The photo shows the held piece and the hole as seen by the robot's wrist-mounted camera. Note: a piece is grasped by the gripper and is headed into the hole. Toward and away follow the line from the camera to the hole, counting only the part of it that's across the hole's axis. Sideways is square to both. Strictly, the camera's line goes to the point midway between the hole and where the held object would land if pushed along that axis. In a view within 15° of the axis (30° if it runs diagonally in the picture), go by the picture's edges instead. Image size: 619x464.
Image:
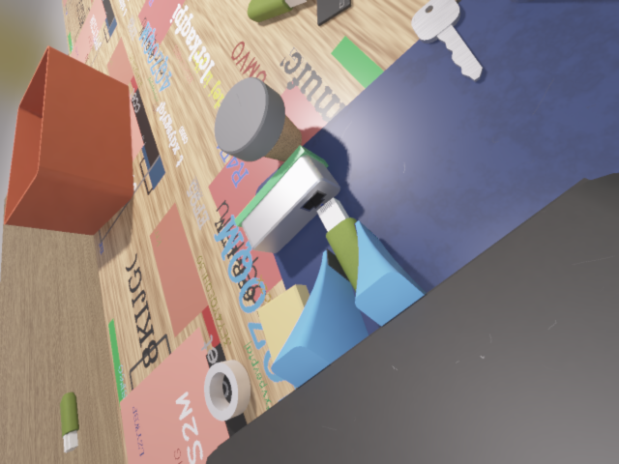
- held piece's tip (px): (327, 205)
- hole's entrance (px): (313, 201)
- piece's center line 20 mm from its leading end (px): (344, 235)
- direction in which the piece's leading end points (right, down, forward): [-0.41, -0.80, 0.44]
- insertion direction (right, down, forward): [-0.45, -0.75, 0.48]
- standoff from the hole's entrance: 5.3 mm
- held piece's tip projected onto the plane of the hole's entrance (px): (323, 198)

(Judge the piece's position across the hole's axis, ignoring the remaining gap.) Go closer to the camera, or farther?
Closer.

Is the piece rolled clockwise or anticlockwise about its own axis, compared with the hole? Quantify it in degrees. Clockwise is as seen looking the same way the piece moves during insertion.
clockwise, 2°

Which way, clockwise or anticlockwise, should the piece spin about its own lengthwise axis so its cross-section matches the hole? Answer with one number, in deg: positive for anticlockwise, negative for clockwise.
2

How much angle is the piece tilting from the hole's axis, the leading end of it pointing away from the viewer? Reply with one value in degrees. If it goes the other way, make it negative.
-2
